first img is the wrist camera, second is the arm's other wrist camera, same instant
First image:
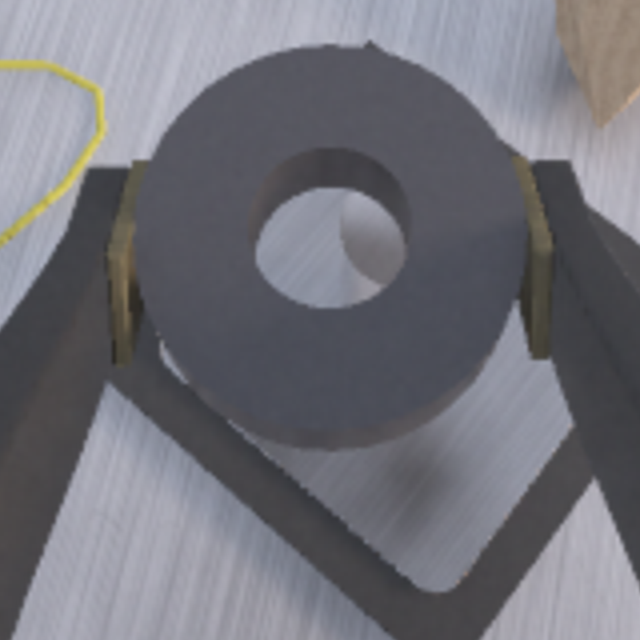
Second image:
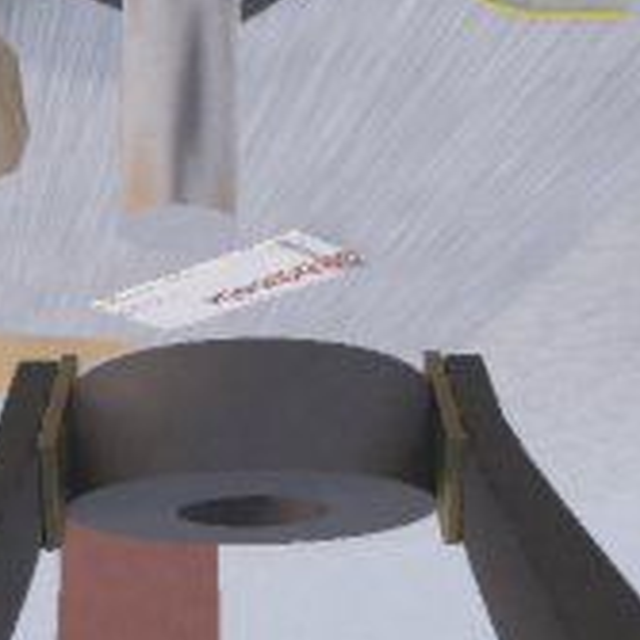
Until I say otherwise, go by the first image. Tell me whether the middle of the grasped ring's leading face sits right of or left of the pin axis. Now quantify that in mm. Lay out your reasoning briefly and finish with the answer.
Leading end at x=331, y=261, pin at x=401, y=227
Gap along the axis ≈ 29.0 mm
Pushed straight on, it lands at x=331, y=313
Its miss has a component of 69.8 px left
Scale that way ≈ 6.74 px/mm
Offset = 69.8 / 6.74 = 10.4 mm
=> Left, 10.4 mm

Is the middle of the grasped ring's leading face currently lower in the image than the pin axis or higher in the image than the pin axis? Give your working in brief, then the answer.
Leading end at x=331, y=261, pin at x=401, y=227
Gap along the axis ≈ 29.0 mm
Pushed straight on, it lands at x=331, y=313
Its miss has a component of 86.9 px down in the image
Scale that way ≈ 6.67 px/mm
Offset = 86.9 / 6.67 = 13.0 mm
=> Lower
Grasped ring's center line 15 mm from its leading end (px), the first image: x=330, y=227
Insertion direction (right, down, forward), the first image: [-0.01, 0.45, 0.89]
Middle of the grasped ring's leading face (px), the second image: x=251, y=392
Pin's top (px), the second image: x=178, y=229
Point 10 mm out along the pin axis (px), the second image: x=177, y=292
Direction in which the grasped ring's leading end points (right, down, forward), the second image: [-0.02, -0.90, 0.43]
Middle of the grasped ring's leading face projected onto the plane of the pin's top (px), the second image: x=248, y=193

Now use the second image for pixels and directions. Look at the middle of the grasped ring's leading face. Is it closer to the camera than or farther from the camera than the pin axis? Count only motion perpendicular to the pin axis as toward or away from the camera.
Closer

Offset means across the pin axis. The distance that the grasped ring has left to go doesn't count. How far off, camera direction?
13.1 mm too close to the camera.
